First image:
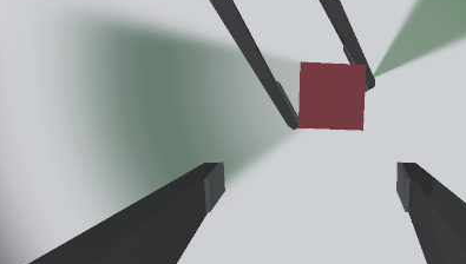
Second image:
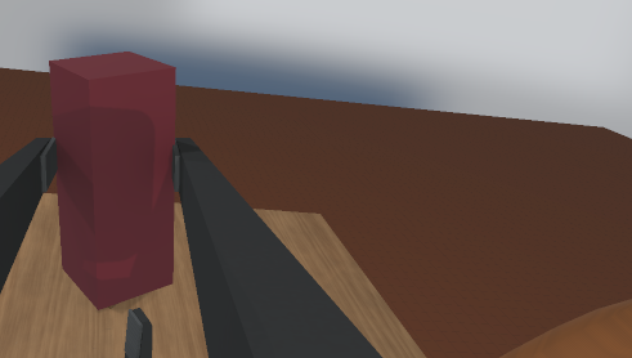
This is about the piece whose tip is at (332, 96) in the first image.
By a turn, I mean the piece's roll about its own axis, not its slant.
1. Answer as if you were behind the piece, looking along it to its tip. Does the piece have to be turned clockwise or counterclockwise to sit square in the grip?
Clockwise
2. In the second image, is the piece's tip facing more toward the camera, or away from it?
Away
